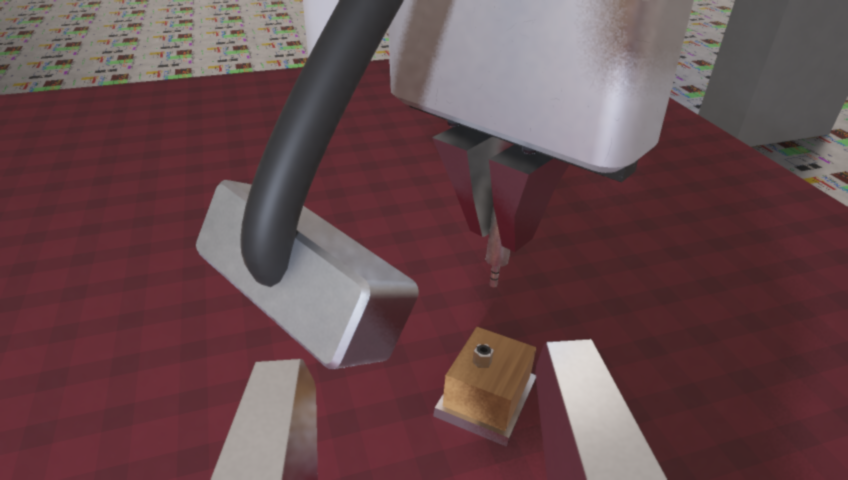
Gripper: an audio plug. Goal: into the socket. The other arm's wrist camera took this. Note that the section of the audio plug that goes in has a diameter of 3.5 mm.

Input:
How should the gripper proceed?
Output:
Shift the audio plug 3.9 mm to the near side. Then push it straight in.
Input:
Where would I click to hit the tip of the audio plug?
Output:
(493, 285)
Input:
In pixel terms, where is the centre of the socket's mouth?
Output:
(483, 349)
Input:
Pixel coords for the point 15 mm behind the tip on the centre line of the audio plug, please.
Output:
(497, 258)
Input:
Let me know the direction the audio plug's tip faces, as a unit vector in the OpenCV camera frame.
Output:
[-0.06, 0.85, 0.53]
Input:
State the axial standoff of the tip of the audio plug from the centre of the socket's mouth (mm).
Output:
35.2
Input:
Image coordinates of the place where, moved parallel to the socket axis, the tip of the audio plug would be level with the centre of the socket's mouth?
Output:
(484, 344)
